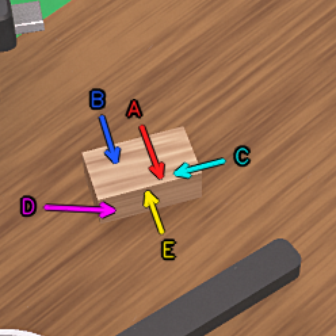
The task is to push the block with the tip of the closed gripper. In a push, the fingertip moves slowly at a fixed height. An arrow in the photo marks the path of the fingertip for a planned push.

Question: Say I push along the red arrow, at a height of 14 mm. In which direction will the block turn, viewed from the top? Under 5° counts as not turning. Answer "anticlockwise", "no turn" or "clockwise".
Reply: clockwise
